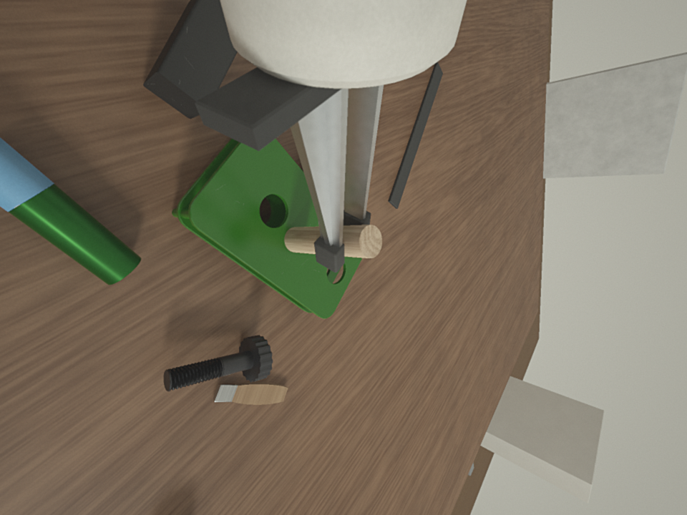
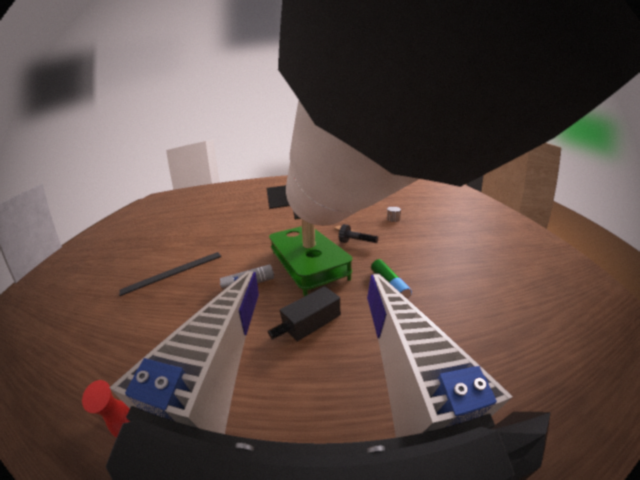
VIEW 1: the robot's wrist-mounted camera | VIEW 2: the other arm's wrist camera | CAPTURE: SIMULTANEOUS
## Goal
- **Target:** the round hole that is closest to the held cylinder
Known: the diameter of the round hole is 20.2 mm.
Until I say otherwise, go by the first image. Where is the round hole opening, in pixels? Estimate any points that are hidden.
[274, 211]

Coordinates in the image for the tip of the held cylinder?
[295, 239]

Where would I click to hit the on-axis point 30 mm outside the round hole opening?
[306, 212]

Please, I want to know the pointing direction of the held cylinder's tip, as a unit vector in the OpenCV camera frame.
[-0.67, -0.06, 0.74]

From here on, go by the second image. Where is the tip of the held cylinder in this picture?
[309, 244]

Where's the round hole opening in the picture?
[313, 253]

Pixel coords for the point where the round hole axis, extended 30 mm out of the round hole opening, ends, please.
[311, 230]

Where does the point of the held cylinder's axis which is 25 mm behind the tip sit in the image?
[308, 227]

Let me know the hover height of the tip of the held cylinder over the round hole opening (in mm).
1.1 mm

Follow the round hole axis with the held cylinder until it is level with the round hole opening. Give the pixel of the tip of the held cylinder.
[309, 245]

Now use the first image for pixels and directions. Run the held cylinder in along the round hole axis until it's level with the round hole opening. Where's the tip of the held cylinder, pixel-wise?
[294, 239]

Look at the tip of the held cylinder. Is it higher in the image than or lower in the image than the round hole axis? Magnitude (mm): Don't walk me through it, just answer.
Lower, 16.0 mm

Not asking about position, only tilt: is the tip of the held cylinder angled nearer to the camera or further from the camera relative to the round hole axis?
Further

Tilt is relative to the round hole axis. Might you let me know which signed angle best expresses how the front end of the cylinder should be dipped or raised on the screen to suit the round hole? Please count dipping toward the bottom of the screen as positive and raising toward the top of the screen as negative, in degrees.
-4°

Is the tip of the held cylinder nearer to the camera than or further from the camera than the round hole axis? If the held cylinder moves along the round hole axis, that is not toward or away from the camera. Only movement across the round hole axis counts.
Further

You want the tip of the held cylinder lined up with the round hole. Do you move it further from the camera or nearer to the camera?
Nearer

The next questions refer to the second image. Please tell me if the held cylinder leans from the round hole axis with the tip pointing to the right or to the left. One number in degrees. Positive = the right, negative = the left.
-2
